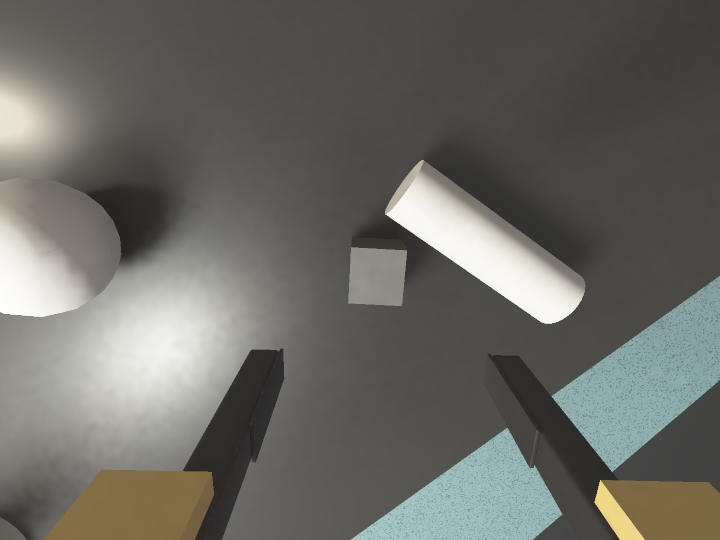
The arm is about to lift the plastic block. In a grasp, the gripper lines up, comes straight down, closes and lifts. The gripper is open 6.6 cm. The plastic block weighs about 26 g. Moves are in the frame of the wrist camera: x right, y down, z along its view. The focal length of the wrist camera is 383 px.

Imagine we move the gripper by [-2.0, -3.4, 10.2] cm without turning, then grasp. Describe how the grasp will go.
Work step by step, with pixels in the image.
Open fingertips: [284, 264] and [395, 267]
Their height above the table: 1.5 cm
Way in: a finger hits the plastic block at [399, 265].
Answer: A finger hits the plastic block on the way in.

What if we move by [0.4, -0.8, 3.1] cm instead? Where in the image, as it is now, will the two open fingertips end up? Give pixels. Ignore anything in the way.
[307, 324] and [468, 328]

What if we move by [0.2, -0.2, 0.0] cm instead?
[290, 357] and [491, 361]

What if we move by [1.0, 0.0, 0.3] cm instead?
[316, 361] and [512, 366]

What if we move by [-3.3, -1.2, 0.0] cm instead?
[182, 326] and [384, 331]

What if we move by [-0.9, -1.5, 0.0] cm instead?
[255, 318] and [456, 323]

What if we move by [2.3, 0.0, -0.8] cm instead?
[354, 369] and [567, 374]

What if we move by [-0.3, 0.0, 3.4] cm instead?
[292, 343] and [450, 347]

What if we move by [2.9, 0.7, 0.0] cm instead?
[373, 384] and [574, 389]
